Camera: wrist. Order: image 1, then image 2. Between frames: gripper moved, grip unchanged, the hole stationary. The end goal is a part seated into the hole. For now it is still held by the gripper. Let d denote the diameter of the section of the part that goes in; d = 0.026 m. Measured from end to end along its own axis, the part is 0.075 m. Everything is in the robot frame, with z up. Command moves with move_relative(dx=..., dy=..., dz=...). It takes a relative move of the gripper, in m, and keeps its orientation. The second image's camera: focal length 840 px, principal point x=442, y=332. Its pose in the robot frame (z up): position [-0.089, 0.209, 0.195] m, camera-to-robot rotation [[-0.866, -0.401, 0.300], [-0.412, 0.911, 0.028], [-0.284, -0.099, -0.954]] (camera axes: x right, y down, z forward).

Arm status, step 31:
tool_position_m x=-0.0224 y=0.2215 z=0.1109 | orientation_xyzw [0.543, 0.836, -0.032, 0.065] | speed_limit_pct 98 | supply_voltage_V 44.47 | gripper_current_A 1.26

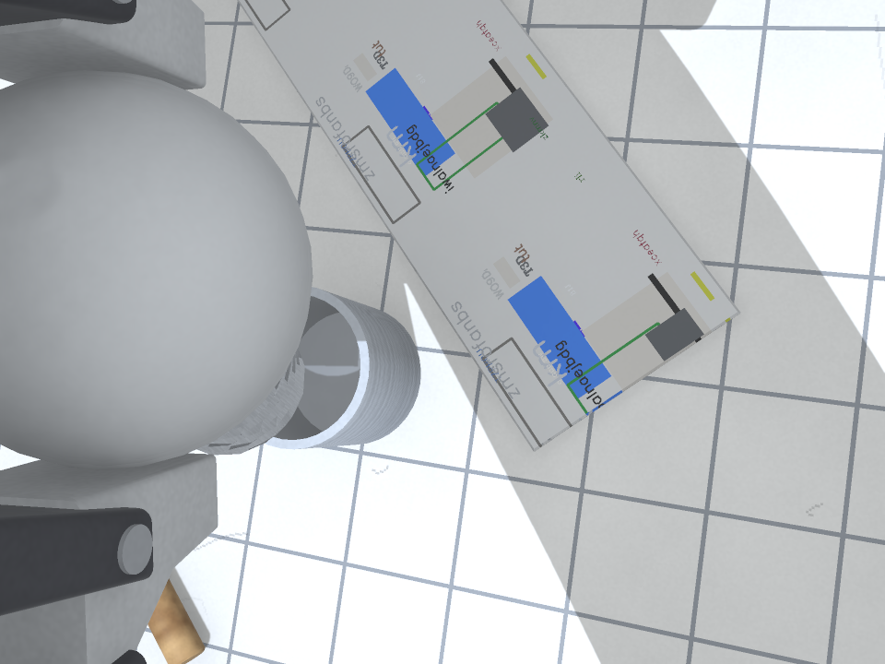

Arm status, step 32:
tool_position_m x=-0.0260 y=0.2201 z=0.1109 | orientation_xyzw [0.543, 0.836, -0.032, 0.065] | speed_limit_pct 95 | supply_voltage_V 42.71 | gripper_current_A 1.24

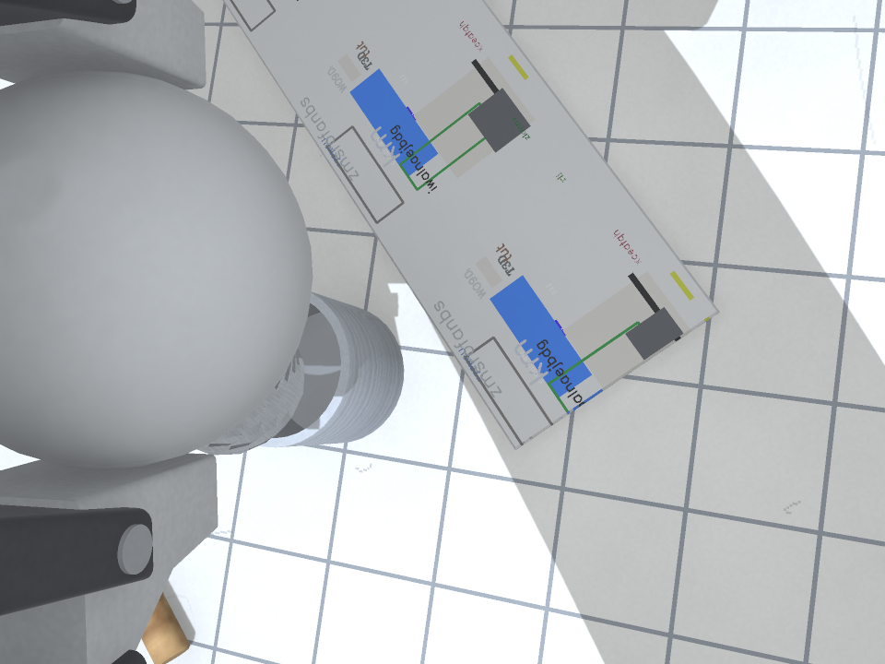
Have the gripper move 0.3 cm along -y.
move_relative(dx=0.0000, dy=-0.0030, dz=0.0000)
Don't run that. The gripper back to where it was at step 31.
move_relative(dx=0.0036, dy=0.0014, dz=0.0000)
